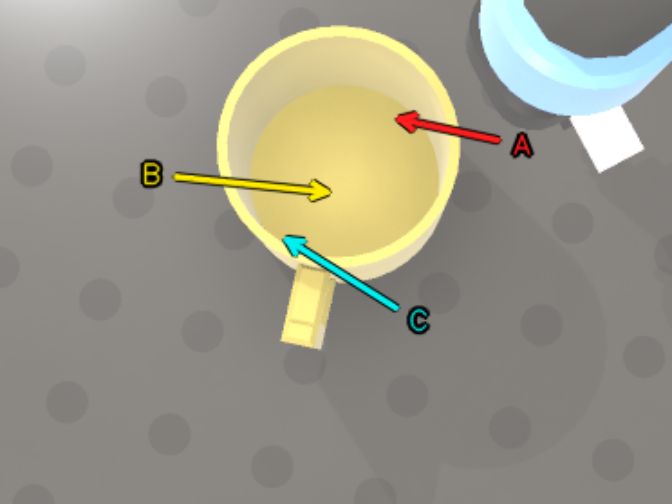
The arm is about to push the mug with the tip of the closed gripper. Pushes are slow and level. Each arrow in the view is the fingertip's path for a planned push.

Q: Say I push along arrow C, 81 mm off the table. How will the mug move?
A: It slides, and turns clockwise by about 30° (seen from above).
